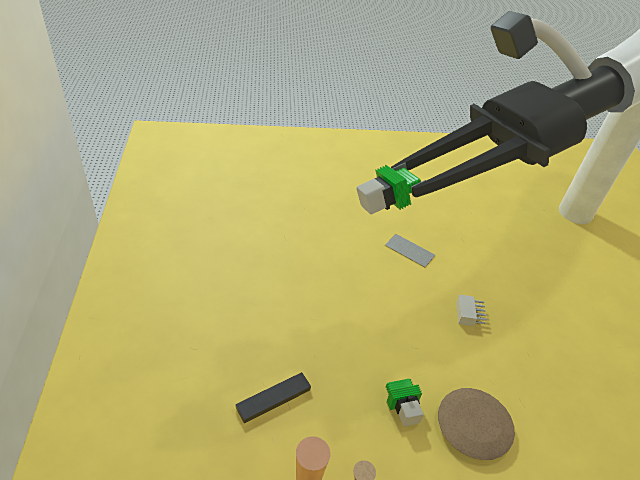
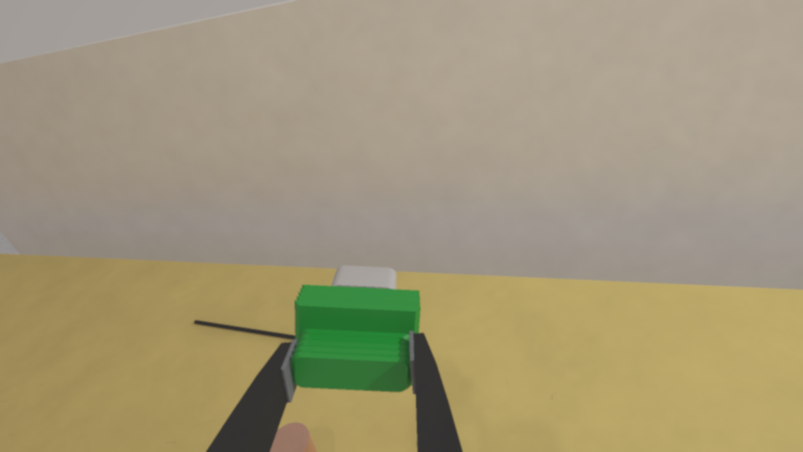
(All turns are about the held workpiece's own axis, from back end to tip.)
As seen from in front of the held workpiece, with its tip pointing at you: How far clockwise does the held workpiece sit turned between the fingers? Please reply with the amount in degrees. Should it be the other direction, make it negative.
-8
